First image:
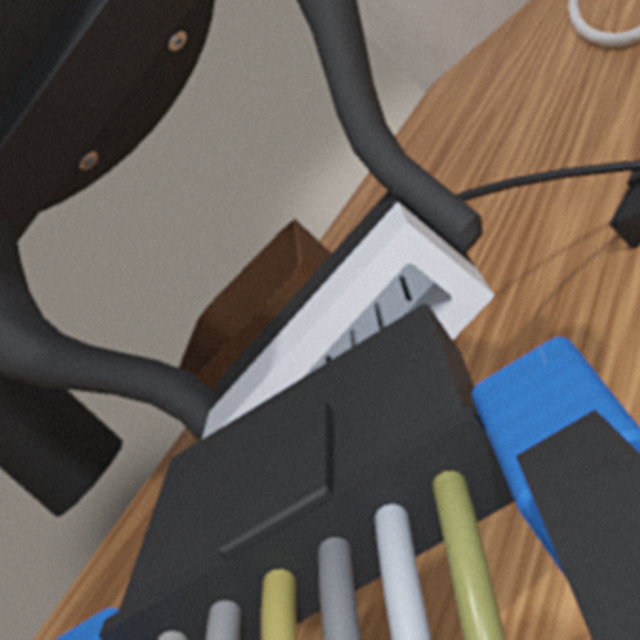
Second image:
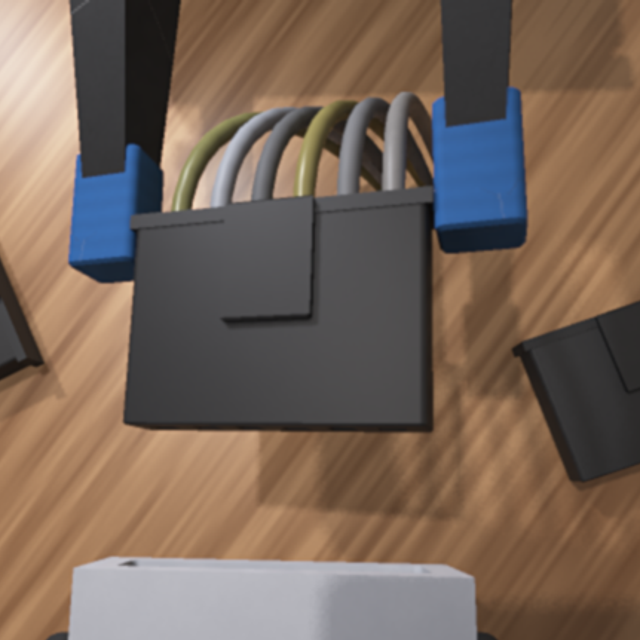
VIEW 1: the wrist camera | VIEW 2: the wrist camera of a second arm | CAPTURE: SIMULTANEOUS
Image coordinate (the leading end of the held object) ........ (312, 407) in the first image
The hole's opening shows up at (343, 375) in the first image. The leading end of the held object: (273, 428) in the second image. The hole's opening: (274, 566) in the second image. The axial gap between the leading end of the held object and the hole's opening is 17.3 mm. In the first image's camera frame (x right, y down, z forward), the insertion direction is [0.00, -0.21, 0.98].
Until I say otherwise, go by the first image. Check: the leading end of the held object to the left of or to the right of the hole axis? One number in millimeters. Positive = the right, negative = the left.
-4.3

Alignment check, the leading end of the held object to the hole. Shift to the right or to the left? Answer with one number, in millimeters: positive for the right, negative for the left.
4.3

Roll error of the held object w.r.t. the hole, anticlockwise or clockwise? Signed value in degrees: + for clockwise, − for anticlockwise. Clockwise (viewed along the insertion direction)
15.6

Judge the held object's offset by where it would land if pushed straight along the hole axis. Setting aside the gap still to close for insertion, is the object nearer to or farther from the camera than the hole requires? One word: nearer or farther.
nearer

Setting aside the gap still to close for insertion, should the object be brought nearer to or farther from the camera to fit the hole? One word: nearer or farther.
farther

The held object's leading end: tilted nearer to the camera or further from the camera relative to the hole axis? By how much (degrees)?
0.6° nearer

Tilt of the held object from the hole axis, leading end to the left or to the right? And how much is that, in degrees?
1.0° right
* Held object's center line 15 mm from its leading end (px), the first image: (310, 477)
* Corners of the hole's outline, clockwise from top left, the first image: (409, 260), (455, 298), (281, 483), (235, 449)
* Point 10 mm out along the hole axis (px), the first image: (346, 408)
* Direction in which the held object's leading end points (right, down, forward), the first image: [0.02, -0.22, 0.98]
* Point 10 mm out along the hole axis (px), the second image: (275, 488)
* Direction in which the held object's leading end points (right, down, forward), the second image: [-0.04, 0.98, -0.19]
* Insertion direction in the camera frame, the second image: [-0.02, 0.98, -0.19]
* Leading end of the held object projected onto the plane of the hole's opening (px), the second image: (270, 570)
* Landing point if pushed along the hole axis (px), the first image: (312, 350)
